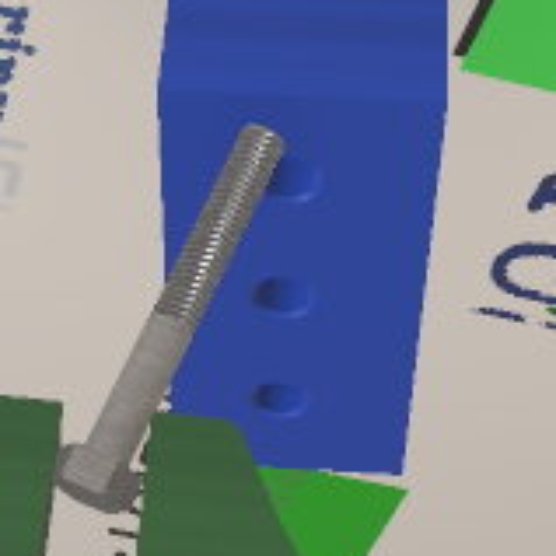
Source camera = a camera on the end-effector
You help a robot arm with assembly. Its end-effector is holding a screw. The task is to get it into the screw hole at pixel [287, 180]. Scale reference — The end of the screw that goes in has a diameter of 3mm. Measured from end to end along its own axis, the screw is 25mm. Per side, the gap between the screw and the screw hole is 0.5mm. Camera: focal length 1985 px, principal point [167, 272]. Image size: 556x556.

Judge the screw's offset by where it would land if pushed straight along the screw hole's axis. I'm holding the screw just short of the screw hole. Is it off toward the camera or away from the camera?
It's off toward the camera.

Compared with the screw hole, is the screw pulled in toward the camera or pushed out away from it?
Pulled in

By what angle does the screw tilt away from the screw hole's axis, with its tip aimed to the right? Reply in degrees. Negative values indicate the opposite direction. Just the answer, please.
+20.1

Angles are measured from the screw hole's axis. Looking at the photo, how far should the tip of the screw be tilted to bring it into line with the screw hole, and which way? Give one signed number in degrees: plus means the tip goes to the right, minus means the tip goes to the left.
-20.1°

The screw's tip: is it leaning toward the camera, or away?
toward

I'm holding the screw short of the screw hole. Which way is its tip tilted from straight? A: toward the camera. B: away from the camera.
A

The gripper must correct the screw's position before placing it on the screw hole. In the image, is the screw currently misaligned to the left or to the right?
To the left

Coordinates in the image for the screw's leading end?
[264, 136]

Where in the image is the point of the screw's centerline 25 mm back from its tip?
[89, 490]

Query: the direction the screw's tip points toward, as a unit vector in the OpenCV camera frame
[0.42, -0.84, 0.33]

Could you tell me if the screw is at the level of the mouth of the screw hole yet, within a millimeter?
Yes

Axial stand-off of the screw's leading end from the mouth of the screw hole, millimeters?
1 mm

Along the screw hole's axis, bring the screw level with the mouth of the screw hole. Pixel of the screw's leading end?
[265, 128]

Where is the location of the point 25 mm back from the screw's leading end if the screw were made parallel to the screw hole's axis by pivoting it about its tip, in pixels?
[238, 474]
